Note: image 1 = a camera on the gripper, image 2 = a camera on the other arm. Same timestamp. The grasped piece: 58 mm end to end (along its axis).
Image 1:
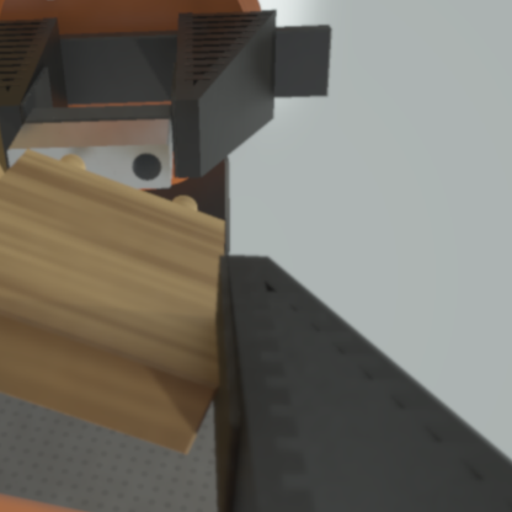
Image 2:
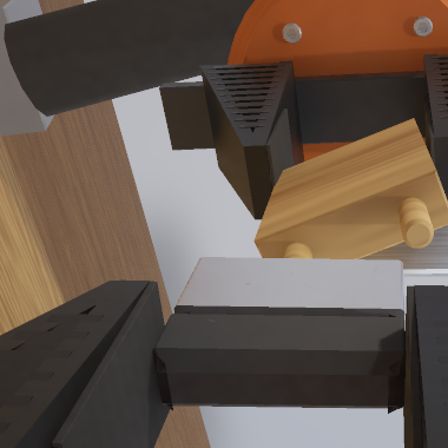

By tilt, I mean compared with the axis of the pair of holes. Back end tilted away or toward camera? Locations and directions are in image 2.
away
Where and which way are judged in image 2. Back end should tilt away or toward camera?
toward
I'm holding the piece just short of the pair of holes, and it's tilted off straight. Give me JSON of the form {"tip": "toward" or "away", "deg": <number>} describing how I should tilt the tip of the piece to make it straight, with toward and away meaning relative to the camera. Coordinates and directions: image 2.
{"tip": "away", "deg": 6}
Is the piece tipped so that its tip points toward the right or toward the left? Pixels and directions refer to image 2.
Its tip points toward the right.
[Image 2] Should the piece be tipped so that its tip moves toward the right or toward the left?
Its tip should move toward the left.
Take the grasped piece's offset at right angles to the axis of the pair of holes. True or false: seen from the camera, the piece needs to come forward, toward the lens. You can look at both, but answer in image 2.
False
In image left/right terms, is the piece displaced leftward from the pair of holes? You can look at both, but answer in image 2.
No
